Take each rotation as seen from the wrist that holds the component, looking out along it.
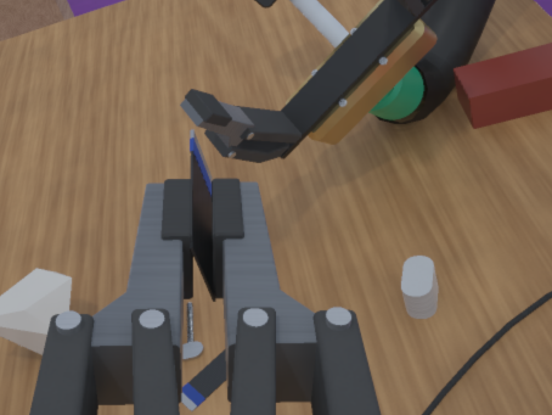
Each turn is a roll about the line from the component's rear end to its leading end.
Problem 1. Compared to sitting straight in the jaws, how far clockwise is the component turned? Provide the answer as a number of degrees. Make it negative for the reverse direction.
-17.2

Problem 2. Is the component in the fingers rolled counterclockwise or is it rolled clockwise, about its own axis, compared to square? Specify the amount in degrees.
17.2° counterclockwise
